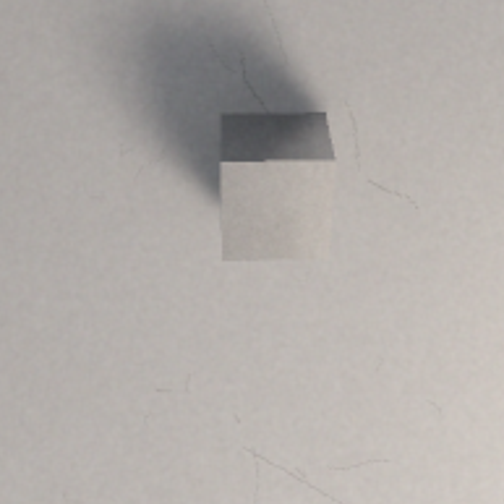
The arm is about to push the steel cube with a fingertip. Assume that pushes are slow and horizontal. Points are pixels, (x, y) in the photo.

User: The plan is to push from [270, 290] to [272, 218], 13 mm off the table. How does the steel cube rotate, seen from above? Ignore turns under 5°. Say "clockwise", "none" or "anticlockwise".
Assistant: none
